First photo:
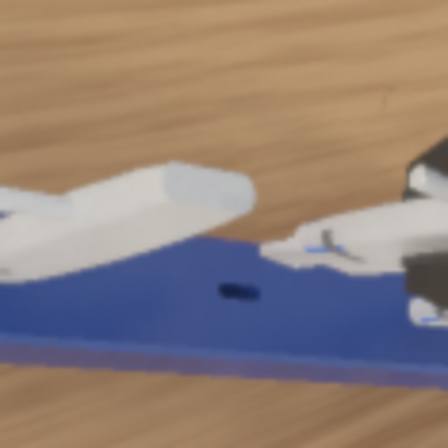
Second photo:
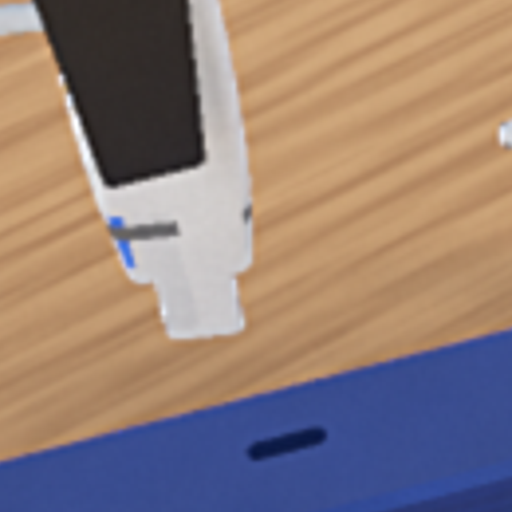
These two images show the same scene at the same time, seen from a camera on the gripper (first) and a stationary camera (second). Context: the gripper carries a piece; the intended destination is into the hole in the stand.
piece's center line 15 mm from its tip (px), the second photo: (175, 195)
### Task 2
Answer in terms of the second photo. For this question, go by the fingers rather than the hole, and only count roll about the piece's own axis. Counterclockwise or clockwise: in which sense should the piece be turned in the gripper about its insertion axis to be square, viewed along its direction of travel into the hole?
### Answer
Counterclockwise
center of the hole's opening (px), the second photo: (286, 443)
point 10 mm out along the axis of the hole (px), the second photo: (268, 355)
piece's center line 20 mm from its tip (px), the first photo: (410, 238)
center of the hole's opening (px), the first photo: (239, 292)
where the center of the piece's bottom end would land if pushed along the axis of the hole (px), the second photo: (231, 438)
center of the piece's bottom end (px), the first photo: (279, 255)
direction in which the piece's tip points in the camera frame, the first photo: [-0.63, 0.01, 0.78]
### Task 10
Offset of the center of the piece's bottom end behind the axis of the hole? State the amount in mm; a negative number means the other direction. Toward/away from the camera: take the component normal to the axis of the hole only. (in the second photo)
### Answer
2
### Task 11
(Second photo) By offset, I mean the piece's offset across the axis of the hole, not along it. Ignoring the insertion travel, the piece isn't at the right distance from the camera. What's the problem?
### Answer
It's too far from the camera.
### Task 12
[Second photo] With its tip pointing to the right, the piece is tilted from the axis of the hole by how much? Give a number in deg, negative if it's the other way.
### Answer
0
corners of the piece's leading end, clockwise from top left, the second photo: (168, 326), (244, 318), (244, 332), (167, 341)
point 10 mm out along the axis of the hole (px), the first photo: (294, 279)
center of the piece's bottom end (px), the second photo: (206, 329)
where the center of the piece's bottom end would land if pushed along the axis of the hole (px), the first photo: (212, 272)
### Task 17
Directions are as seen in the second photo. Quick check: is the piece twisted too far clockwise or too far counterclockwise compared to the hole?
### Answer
clockwise
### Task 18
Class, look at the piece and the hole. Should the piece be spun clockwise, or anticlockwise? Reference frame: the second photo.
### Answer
anticlockwise
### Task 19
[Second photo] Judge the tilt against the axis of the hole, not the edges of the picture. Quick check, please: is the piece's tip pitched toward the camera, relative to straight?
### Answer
No
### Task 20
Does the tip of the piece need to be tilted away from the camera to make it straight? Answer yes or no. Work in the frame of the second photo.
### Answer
no
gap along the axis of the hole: 12 mm
